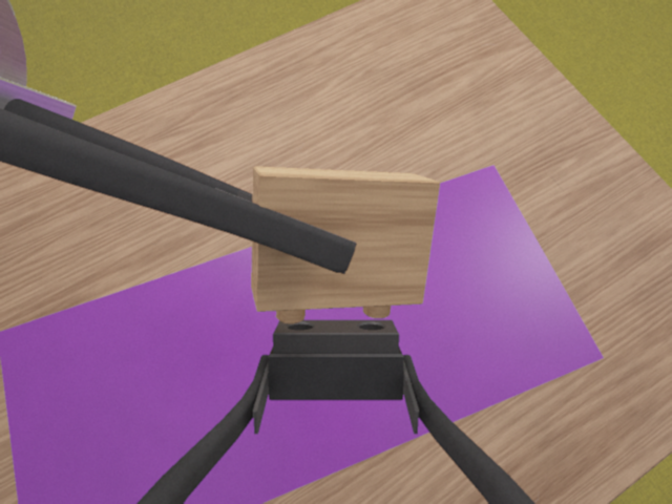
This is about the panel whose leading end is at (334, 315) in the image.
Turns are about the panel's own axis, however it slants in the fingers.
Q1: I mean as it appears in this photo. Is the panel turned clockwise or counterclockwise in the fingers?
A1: Counterclockwise
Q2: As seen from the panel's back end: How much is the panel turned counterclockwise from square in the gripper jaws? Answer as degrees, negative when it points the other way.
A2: 16
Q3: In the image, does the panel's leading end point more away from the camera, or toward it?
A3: Away
